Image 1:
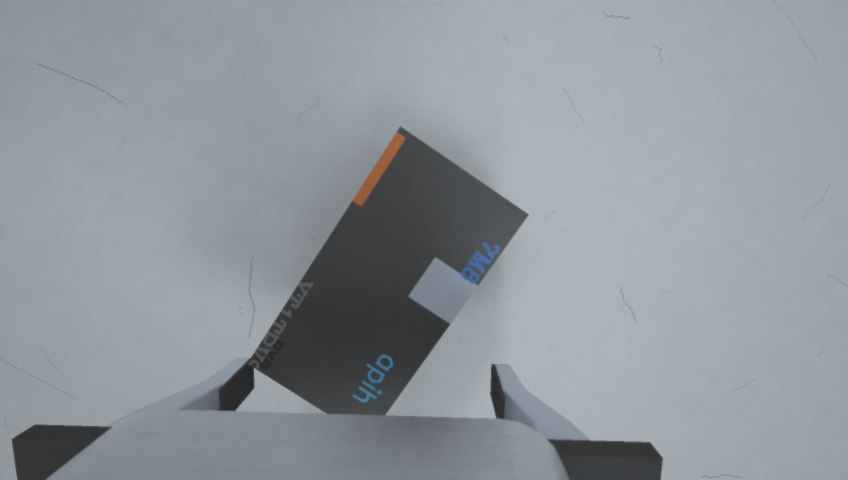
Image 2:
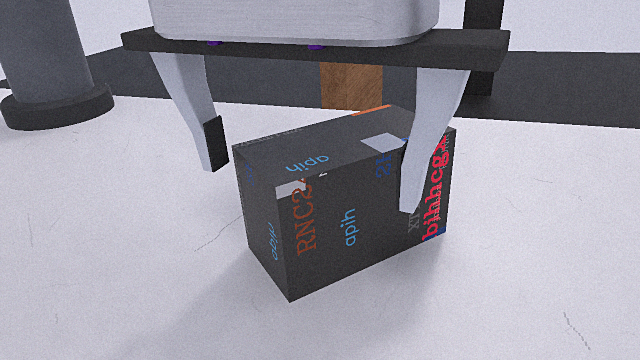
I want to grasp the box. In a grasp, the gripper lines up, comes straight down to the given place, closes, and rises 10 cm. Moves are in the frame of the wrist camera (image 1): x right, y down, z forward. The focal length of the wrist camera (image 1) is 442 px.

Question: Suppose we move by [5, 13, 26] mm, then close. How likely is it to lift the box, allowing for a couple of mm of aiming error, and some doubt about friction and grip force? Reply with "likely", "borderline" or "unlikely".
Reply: unlikely

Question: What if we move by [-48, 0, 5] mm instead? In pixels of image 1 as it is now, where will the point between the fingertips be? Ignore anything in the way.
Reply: [226, 371]

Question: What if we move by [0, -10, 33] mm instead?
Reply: [381, 324]
